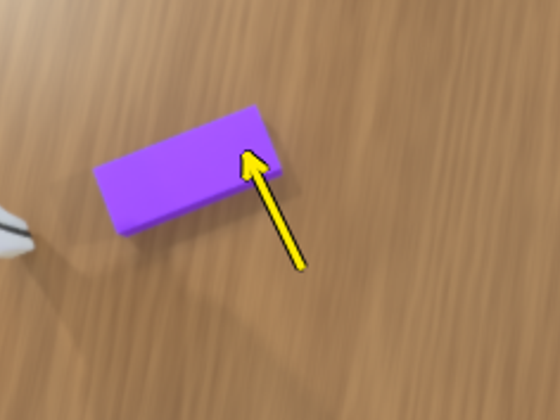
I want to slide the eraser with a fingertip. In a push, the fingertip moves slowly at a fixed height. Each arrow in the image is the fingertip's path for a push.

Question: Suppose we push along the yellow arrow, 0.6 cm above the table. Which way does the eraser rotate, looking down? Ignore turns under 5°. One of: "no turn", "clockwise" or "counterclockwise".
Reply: counterclockwise
